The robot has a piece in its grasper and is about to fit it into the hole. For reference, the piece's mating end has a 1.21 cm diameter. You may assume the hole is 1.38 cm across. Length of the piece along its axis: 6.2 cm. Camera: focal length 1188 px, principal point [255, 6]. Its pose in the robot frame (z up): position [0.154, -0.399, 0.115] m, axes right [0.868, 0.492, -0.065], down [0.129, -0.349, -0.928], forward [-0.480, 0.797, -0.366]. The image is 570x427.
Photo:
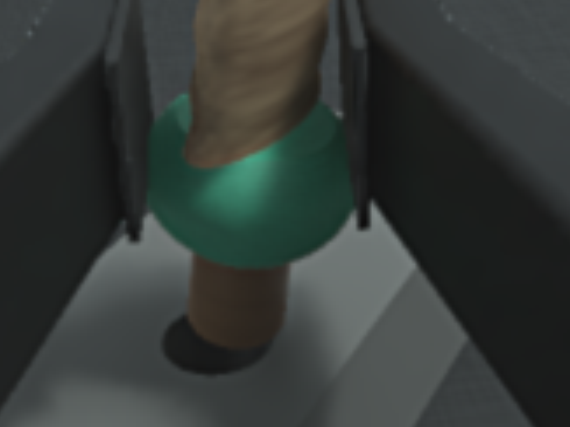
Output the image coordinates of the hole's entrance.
[217, 338]
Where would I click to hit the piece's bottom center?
[235, 316]
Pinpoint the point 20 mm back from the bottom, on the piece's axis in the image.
[249, 180]
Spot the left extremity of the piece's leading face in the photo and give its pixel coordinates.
[189, 315]
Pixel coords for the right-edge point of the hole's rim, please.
[273, 332]
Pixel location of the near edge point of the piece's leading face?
[238, 348]
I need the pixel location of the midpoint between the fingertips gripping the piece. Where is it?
[242, 46]
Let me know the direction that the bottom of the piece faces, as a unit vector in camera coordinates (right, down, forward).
[-0.09, 0.90, 0.43]
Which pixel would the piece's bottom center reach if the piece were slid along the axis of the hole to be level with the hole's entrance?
[236, 327]
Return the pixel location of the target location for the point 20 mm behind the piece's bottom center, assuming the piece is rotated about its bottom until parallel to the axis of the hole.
[223, 173]
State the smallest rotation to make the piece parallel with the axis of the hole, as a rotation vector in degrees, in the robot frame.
[1, -10, 0]
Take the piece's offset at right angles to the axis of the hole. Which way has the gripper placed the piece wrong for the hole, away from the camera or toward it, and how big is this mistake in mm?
Away from the camera, 1.7 mm.
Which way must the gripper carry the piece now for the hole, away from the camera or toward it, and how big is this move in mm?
Toward the camera, 1.7 mm.
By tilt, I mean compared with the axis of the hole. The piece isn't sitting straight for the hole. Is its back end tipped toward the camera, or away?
Toward
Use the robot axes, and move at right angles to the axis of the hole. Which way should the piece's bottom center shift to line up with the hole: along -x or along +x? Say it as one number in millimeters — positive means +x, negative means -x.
-1.1
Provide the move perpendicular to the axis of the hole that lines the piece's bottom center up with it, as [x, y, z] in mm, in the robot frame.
[-1.1, -2.8, 0.0]
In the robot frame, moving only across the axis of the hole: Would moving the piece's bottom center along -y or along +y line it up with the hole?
-y
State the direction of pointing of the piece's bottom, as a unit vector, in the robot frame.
[-0.17, -0.02, -0.99]
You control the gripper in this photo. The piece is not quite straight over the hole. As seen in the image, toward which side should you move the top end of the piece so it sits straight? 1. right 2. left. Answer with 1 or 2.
2
